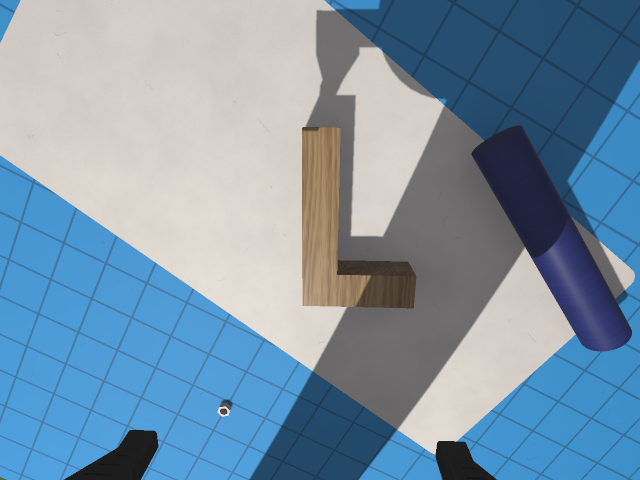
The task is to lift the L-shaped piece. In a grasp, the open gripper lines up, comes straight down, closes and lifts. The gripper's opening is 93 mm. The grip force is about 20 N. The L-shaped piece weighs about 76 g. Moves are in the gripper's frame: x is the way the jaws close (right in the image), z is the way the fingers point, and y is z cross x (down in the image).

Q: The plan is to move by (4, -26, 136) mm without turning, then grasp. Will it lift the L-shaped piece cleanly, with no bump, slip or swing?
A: No

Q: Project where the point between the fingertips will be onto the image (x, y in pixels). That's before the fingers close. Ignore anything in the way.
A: (321, 248)
